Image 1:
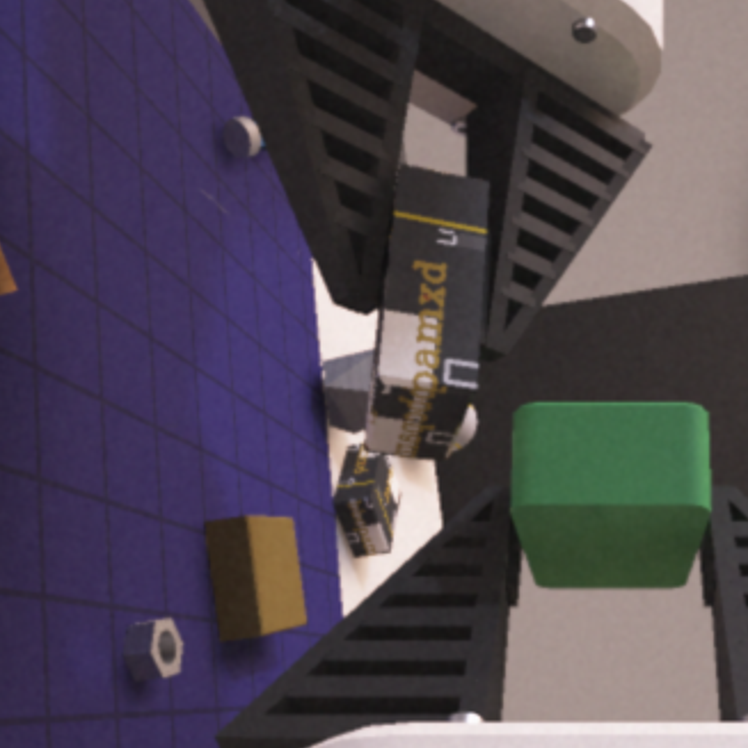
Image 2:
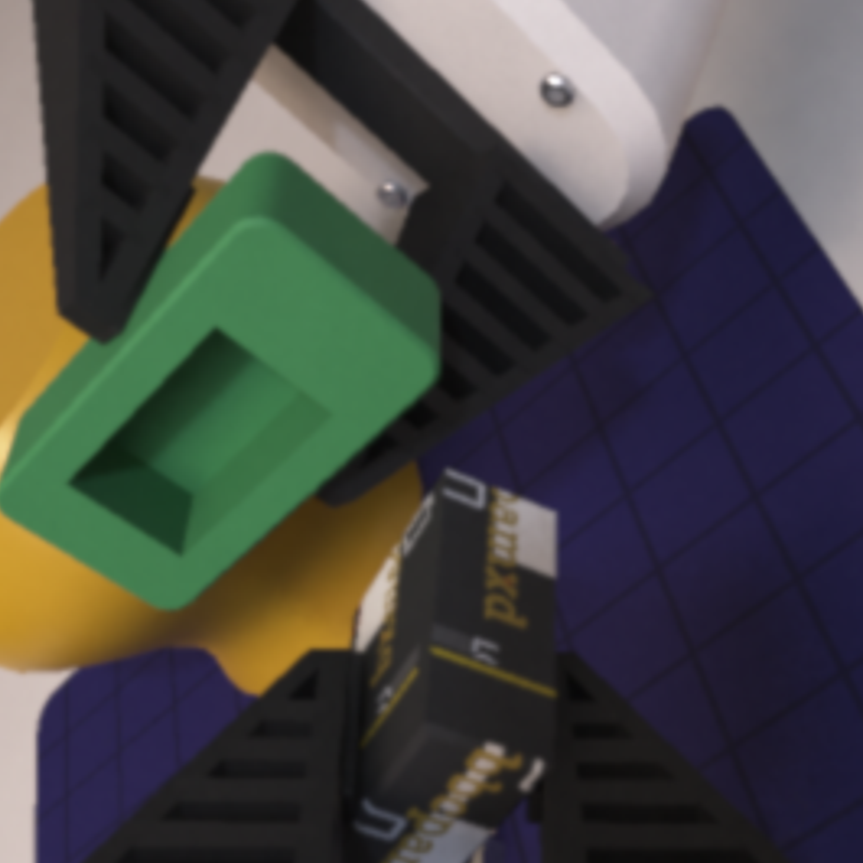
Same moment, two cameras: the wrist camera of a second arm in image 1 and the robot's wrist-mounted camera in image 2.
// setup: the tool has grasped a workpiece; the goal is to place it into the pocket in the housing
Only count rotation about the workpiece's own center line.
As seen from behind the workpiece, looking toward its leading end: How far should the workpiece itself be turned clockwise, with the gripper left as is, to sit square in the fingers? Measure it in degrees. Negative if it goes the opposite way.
-25.1
